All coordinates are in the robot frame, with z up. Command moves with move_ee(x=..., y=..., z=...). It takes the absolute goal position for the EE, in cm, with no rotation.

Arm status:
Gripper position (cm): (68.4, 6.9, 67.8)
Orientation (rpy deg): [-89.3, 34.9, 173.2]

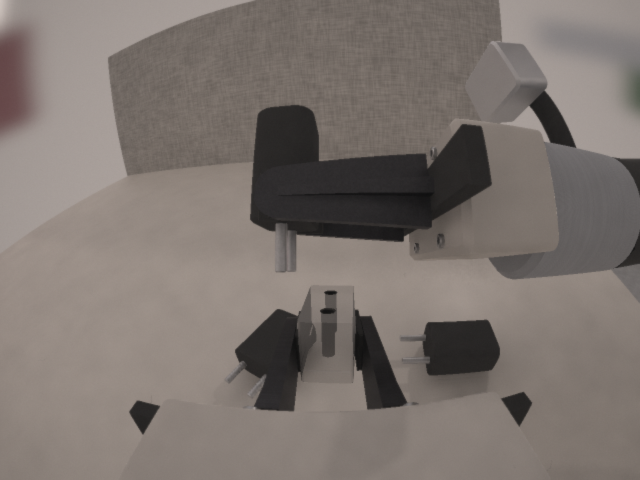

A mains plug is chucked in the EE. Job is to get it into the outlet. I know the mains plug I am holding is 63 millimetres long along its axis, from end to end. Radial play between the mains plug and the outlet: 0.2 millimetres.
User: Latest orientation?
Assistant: [-89.3, 34.9, 173.2]
